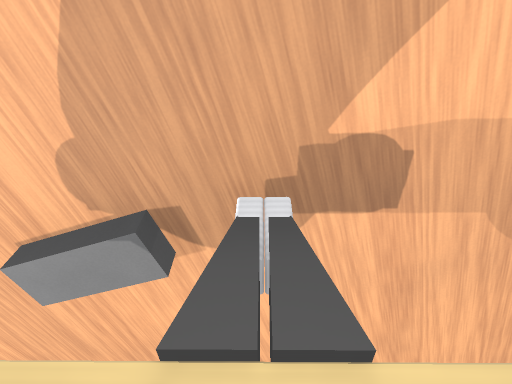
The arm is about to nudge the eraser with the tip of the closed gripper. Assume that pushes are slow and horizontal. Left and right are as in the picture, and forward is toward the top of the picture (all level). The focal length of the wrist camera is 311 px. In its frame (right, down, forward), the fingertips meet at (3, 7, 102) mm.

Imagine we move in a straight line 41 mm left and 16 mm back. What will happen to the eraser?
It slides along with almost no turn.

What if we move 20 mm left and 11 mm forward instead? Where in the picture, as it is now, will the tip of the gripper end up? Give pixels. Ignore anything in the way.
(199, 185)

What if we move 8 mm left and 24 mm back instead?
(241, 265)
